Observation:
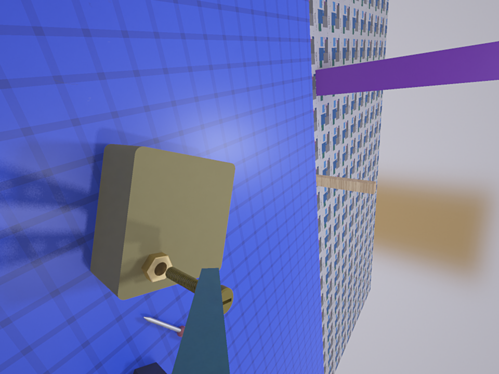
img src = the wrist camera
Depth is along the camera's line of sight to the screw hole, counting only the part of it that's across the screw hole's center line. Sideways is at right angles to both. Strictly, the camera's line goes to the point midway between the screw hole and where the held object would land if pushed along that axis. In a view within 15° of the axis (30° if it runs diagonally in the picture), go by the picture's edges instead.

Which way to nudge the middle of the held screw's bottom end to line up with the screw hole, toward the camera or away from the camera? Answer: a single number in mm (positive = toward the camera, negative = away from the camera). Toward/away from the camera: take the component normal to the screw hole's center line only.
2.3

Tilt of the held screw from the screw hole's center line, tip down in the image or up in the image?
Down

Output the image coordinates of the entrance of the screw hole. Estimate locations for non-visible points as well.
x=160, y=269

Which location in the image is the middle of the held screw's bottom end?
x=170, y=272

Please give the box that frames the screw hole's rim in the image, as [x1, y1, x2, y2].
[154, 262, 166, 275]

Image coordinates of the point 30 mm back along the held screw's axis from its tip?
x=210, y=294

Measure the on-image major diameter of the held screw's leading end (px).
13 px

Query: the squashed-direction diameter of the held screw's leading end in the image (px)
9 px

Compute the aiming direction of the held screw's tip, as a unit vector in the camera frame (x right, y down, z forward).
[-0.78, -0.10, 0.62]

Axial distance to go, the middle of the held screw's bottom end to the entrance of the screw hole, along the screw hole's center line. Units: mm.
4.7 mm

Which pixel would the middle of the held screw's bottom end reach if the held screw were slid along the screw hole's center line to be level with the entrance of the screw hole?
x=164, y=268

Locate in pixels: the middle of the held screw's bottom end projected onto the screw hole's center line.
x=165, y=272

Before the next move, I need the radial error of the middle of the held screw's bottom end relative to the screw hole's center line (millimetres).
2.5 mm
